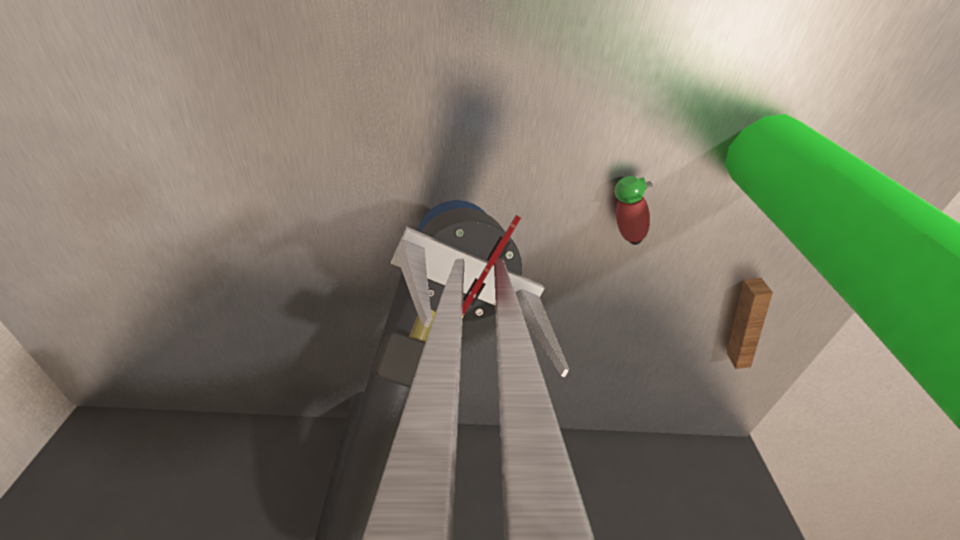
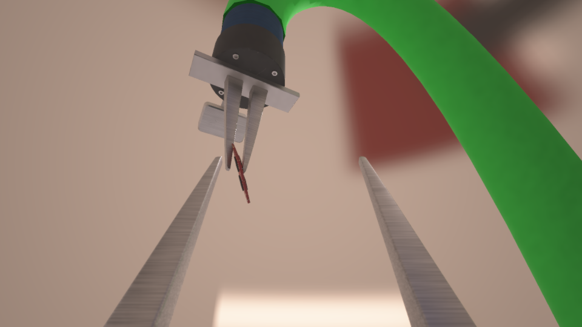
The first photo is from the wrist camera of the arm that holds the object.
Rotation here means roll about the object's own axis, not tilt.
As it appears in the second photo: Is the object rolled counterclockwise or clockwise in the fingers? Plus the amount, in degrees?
counterclockwise, 31°
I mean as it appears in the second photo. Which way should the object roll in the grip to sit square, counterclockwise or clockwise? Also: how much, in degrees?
clockwise, 31°
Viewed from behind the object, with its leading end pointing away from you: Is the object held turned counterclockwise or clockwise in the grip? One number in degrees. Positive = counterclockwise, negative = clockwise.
-31
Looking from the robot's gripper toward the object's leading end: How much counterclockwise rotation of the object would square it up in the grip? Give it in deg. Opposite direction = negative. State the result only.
31
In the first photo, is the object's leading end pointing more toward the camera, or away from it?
away
